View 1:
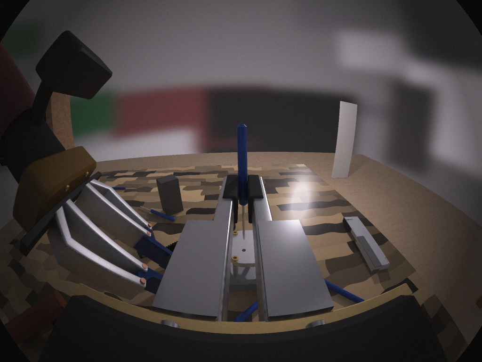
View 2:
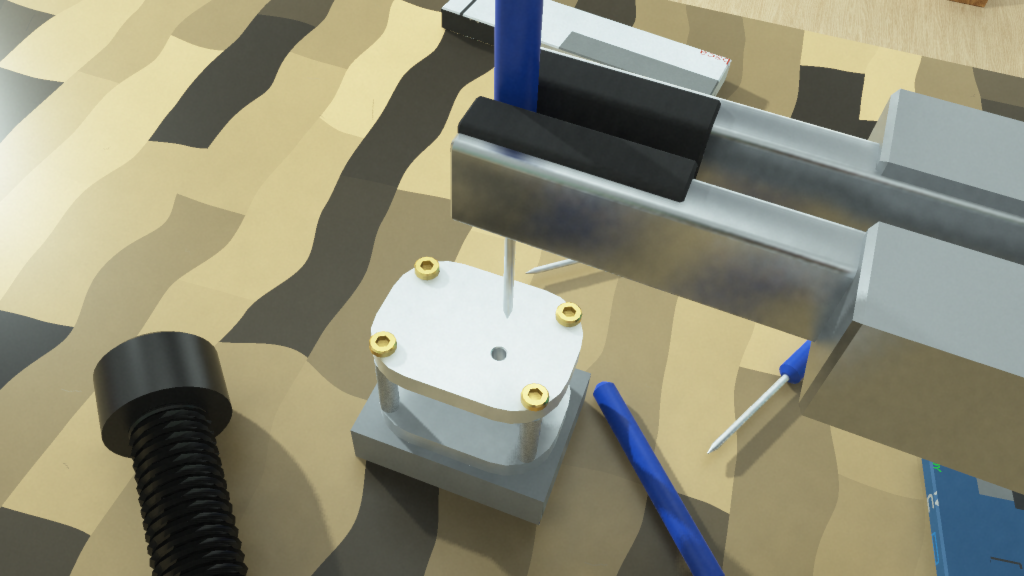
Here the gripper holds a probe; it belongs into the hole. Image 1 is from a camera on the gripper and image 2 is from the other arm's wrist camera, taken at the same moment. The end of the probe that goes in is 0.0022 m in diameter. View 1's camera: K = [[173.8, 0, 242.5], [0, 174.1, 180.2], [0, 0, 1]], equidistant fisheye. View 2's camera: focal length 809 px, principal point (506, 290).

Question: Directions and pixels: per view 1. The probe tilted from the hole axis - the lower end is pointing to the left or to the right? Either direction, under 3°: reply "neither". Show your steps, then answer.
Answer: Lower end at (244, 240)
50 mm back along its center line: (243, 190)
If it were straight, that would be at (244, 191)
The difference has a component of 1.2 px to the left
At about 1.31 px/mm, that's 1.2 / 1.31 = 0.9 mm
Its top leans asin(0.9 / 50) = 1° that way, so its lower end points to the right
So: neither
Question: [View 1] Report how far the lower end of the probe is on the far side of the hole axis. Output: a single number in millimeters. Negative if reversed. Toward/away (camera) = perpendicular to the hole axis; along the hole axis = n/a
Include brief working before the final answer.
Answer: View 1: lower end at (244, 240), hole at (243, 250)
View 2: lower end at (507, 318), hole at (499, 353)
Let g be the gap along the axis, d the offset away from view 1's camera, and s the offset to the right in view 1
s ≈ 0.3 mm
In view 1 it looks 9.0 mm out along the axis: 0.7 g + 0.72 d = 9.0
In view 2 it looks 1.2 mm across the axis (right is positive): -0.94 d + 0.33 s = 1.2
Solving: g = 14.1 mm, d = -1.2 mm
So: -1.2
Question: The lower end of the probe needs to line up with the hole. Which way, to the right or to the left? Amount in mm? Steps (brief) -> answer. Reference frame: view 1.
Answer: Lower end at (244, 240), hole at (243, 250)
Gap along the axis ≈ 14.1 mm
Pushed straight in, it lands at (244, 251)
Its miss has a component of 0.3 px to the right
Scale that way ≈ 1.04 px/mm
Offset = 0.3 / 1.04 = 0.3 mm
So: Left, 0.3 mm
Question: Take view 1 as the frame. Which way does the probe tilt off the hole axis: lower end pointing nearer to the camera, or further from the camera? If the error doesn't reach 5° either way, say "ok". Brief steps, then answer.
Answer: Lower end at (244, 240)
50 mm back along its center line: (243, 190)
If it were straight, that would be at (244, 191)
The difference has a component of 0.7 px further from the camera
At about 0.58 px/mm, that's 0.7 / 0.58 = 1.2 mm
Its top leans asin(1.2 / 50) = 1° that way, so its lower end points nearer to the camera
So: ok
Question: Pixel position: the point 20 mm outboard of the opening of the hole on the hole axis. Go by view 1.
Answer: (243, 234)
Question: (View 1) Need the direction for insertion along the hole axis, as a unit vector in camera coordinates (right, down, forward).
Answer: [0.00, 0.92, 0.39]
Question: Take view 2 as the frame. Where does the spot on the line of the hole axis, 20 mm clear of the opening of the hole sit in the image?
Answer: (503, 300)
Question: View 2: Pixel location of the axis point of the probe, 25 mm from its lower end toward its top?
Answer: (510, 241)
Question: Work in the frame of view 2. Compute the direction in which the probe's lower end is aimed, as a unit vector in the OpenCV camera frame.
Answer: [-0.02, 0.62, 0.79]
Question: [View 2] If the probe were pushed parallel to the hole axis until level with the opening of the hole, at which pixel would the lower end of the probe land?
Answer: (504, 354)
